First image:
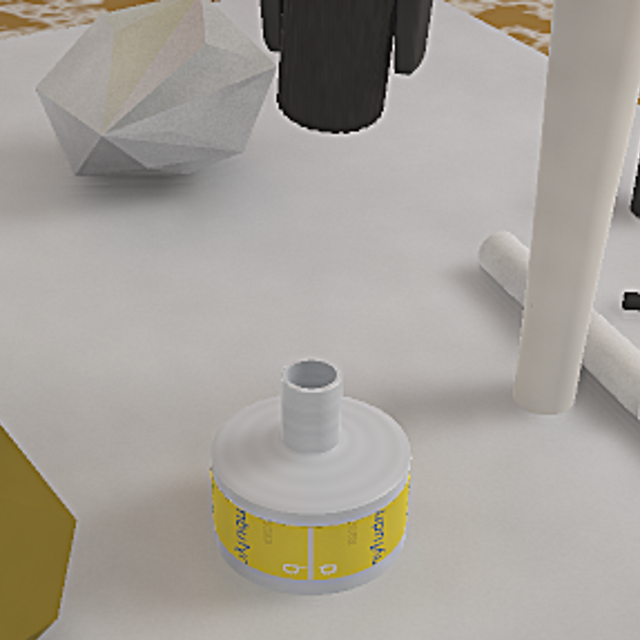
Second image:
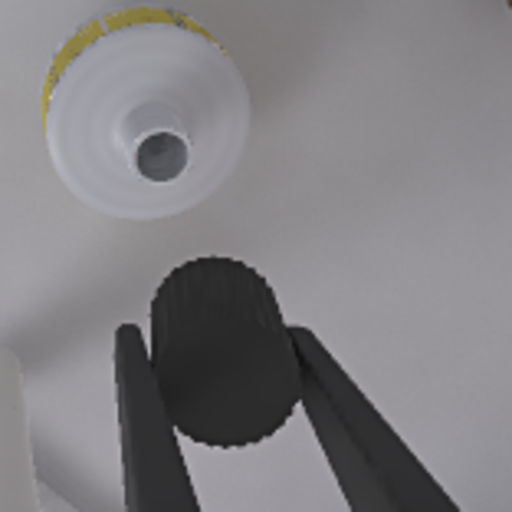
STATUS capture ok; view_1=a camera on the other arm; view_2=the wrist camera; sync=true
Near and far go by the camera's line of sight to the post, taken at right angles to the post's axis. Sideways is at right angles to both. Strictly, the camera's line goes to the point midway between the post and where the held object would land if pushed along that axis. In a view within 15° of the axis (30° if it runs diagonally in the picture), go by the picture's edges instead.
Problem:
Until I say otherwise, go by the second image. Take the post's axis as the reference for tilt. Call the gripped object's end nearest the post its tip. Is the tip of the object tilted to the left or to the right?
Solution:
The tip is tilted to the right.

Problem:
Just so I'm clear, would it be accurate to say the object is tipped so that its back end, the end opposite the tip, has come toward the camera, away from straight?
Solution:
Yes

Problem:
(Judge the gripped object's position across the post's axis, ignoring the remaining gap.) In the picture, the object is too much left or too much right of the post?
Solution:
Too much left

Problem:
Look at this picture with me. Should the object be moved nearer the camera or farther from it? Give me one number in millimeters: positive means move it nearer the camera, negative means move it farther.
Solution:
+5.6 mm

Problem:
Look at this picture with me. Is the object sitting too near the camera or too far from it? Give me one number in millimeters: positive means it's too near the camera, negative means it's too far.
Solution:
-5.6 mm

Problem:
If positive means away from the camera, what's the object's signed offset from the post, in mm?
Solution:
+5.6 mm
